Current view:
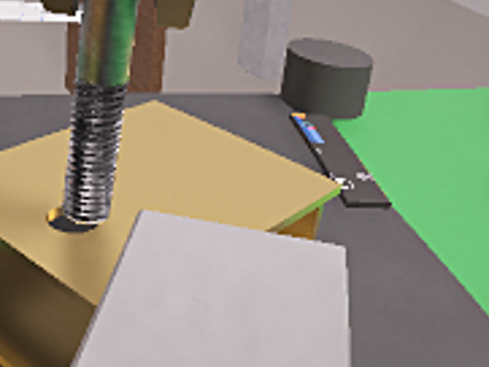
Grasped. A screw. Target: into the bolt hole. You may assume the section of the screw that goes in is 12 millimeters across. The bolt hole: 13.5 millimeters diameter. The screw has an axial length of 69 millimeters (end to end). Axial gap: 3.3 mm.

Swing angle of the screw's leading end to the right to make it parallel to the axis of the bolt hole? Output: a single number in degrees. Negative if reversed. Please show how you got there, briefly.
Leading end at (85, 211)
50 mm back along its center line: (108, 17)
If it were straight, that would be at (95, 12)
The difference has a component of 13.6 px to the right
At about 4.7 px/mm, that's 13.6 / 4.7 = 2.9 mm
Its top leans asin(2.9 / 50) = 3° that way, so its leading end points to the left
Answer: 3
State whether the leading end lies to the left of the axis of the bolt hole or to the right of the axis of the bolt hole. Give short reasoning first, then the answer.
Leading end at (85, 211), bolt hole at (73, 218)
Gap along the axis ≈ 3.3 mm
Pushed straight in, it lands at (85, 223)
Its miss has a component of 12.4 px to the right
Scale that way ≈ 4.02 px/mm
Offset = 12.4 / 4.02 = 3.1 mm
Answer: Right
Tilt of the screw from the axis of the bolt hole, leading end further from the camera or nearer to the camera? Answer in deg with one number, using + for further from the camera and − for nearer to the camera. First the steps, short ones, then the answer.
If it were straight, the screw would be seen about 59° from end-on
It's seen about 56° from end-on
Its top leans 59 - 56 = 3° nearer to the camera, so its leading end points further from the camera
Answer: 3
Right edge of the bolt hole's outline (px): (100, 219)
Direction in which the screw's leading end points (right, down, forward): [-0.09, 0.81, 0.58]
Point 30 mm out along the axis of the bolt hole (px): (77, 107)
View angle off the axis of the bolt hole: 58°
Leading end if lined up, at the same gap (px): (73, 207)
